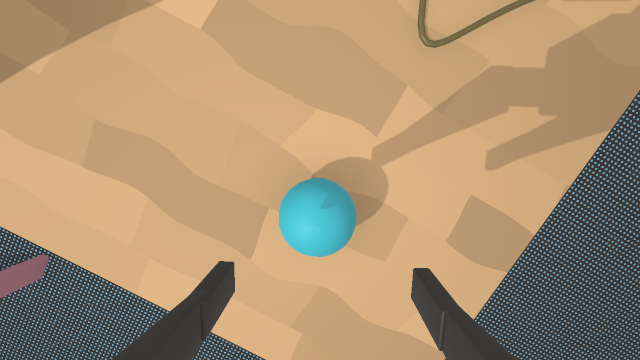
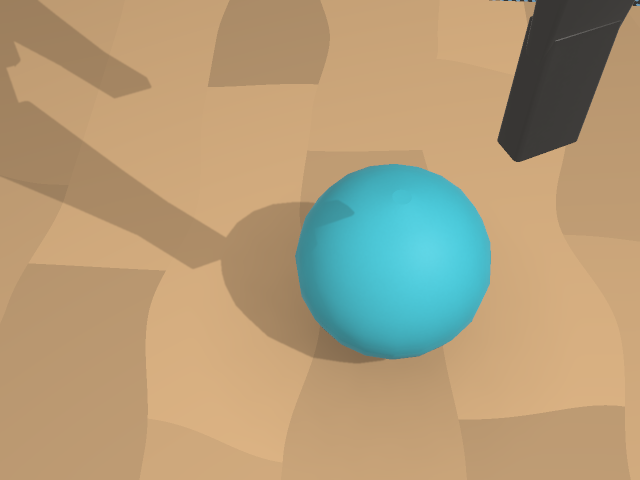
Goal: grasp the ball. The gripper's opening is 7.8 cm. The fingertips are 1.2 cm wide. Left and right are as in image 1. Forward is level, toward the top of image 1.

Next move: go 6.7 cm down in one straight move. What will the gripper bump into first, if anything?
Nothing
